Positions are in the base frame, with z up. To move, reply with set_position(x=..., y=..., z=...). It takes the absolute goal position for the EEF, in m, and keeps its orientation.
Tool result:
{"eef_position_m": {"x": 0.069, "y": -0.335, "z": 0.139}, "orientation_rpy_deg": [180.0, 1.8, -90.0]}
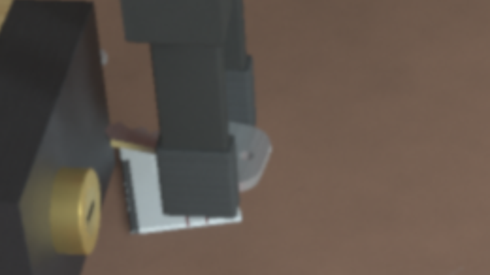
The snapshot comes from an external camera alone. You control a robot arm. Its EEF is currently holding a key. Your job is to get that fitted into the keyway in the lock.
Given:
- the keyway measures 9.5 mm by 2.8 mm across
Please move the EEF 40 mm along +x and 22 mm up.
set_position(x=0.109, y=-0.335, z=0.161)
